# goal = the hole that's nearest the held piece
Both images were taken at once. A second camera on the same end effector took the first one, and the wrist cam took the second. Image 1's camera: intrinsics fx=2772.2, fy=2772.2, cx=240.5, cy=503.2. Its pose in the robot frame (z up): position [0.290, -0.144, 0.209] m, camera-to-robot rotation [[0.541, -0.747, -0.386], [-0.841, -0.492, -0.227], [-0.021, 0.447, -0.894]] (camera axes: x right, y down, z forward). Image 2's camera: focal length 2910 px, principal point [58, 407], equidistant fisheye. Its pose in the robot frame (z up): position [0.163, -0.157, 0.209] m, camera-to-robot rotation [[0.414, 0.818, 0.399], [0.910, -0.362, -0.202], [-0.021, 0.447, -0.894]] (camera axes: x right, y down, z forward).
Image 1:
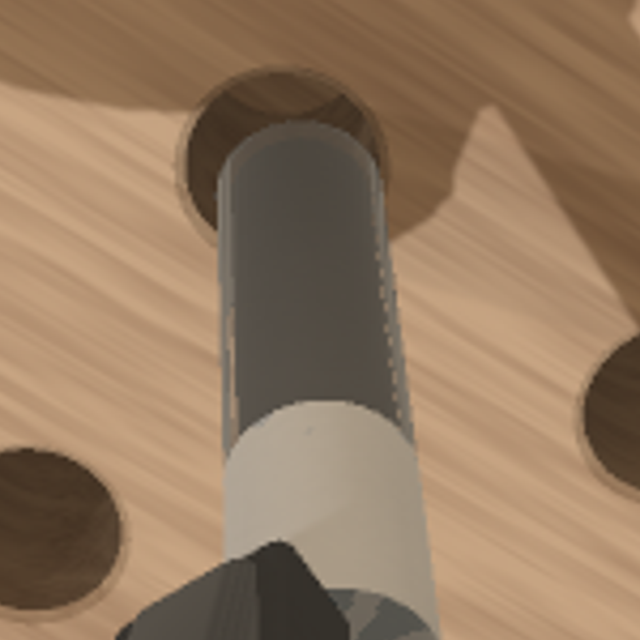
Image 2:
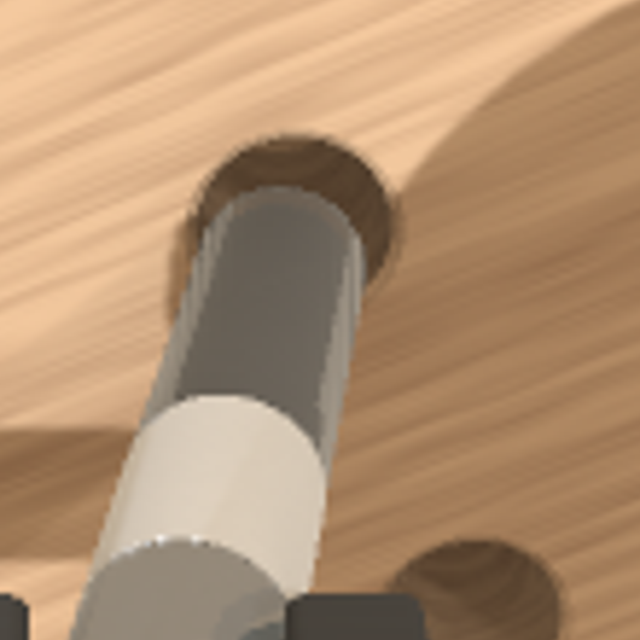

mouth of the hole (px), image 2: [294, 233]
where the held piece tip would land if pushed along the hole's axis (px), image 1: [299, 174]
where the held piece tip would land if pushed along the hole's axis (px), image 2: [281, 244]
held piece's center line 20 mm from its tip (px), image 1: [311, 346]
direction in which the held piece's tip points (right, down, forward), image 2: [0.16, -0.40, 0.90]
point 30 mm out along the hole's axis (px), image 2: [322, 441]
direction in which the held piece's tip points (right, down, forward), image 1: [-0.02, -0.57, 0.82]
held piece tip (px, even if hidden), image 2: [283, 261]
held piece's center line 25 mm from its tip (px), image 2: [243, 416]
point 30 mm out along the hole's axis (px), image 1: [278, 347]
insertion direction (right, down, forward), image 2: [0.02, -0.45, 0.89]

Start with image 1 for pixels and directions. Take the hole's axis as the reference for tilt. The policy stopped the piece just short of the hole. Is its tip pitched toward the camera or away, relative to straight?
Its tip is pitched toward the camera.

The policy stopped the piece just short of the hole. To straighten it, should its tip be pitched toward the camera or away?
Its tip should be pitched away from the camera.

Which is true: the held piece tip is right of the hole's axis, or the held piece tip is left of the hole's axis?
right
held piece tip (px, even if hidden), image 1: [298, 188]
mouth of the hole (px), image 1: [281, 170]

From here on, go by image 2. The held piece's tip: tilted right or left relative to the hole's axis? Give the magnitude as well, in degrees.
8° right

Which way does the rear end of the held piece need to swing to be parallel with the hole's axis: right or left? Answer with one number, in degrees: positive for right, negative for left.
8
